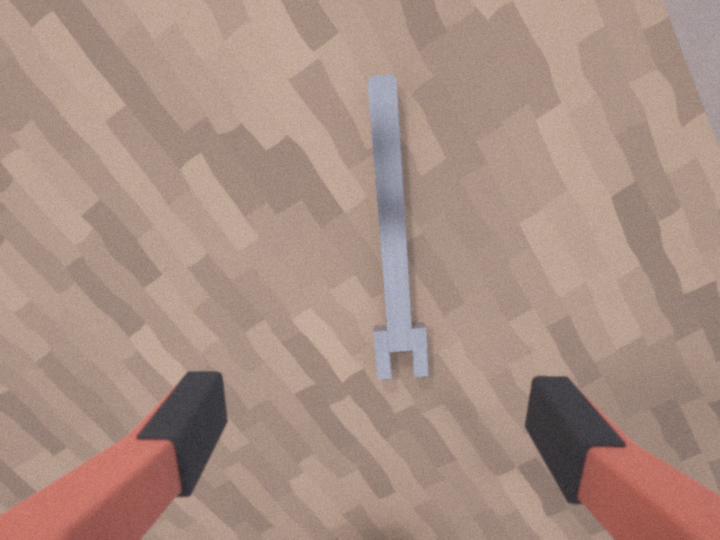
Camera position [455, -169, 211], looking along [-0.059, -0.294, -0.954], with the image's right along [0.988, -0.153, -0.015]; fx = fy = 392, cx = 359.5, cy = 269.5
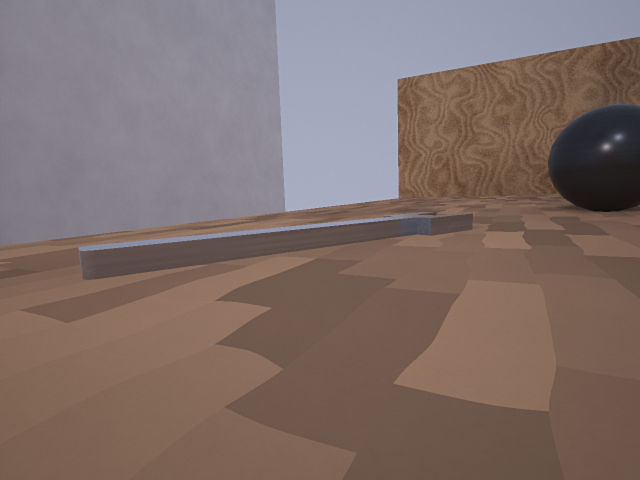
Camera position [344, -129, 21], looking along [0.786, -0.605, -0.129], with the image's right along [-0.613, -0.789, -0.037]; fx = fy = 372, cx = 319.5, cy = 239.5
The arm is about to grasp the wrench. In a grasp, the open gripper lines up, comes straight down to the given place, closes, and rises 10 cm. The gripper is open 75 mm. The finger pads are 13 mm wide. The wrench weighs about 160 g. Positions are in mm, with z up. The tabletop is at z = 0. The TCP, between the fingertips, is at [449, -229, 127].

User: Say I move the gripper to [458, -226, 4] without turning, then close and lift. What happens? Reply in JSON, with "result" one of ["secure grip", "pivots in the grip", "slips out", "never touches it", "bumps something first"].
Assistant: {"result": "secure grip"}

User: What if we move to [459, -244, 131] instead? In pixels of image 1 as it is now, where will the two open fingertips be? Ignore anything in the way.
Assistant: [273, 456] and [575, 461]

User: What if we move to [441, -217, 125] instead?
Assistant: [184, 357] and [488, 361]

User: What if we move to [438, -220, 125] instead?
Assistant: [177, 368] and [478, 372]

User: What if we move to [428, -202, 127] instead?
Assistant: [110, 313] and [432, 317]

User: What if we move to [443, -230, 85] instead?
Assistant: [250, 331] and [463, 333]

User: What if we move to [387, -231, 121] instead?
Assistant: [17, 418] and [289, 422]
